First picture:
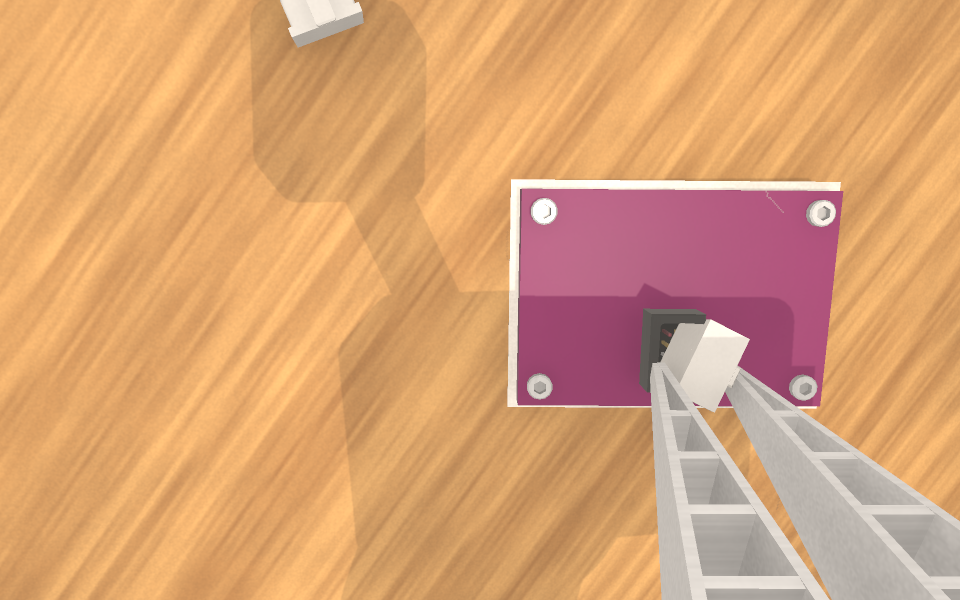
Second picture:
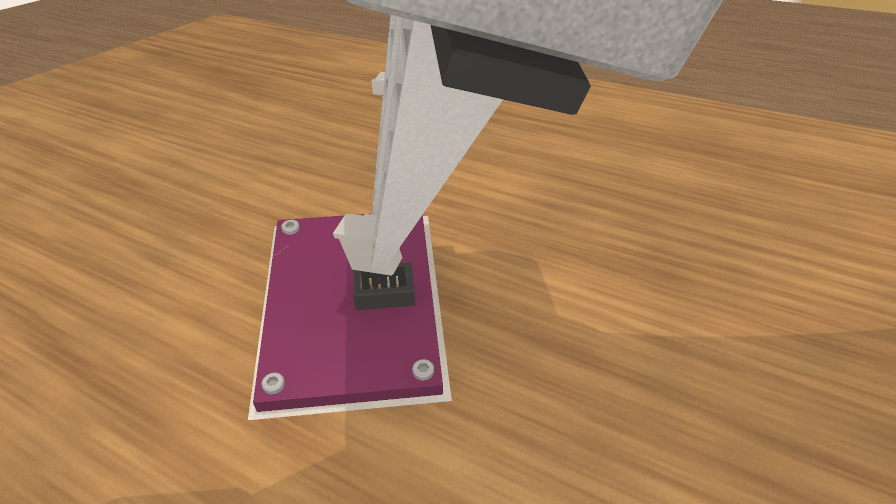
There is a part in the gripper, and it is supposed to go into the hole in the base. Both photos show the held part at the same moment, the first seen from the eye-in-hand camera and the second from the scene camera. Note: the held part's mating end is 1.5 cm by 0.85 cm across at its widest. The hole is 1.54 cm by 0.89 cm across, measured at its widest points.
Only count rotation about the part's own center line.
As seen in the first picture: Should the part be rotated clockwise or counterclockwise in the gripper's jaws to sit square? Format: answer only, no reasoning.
counterclockwise

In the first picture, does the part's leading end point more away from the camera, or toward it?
away
